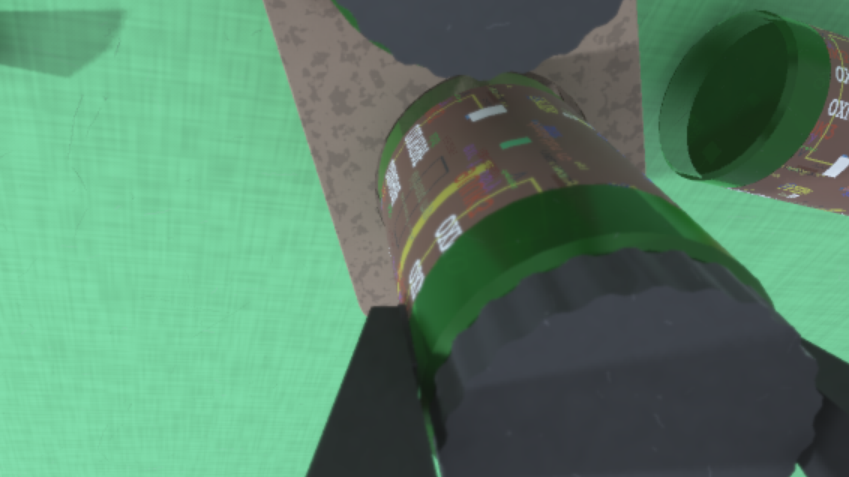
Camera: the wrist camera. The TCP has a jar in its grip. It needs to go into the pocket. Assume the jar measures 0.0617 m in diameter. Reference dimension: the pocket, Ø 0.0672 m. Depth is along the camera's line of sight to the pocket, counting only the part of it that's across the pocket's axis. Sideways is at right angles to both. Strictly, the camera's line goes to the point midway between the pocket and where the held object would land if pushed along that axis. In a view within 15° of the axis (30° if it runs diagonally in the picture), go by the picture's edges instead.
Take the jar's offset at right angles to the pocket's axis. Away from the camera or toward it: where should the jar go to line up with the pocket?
Away from it

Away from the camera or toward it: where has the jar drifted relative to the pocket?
Toward it
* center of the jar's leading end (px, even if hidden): [478, 175]
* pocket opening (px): [483, 180]
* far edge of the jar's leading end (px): [517, 247]
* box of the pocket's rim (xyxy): [375, 67, 594, 276]
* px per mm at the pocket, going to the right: 3.4
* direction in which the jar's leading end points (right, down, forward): [0.00, -0.54, 0.84]
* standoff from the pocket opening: 1.2 mm
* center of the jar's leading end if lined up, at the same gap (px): [484, 182]
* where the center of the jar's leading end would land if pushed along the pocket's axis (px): [478, 173]
